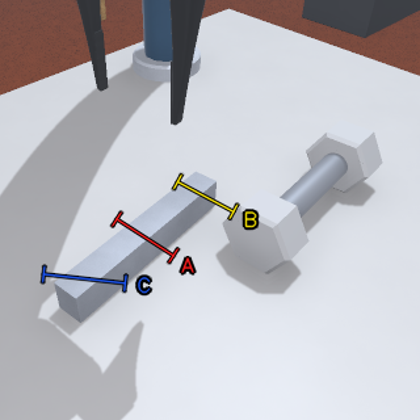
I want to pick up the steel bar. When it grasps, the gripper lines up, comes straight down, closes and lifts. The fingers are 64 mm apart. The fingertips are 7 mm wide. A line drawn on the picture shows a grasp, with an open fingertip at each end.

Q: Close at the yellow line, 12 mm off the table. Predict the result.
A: It swings in the fingers, since they grip too far from its center of mass.
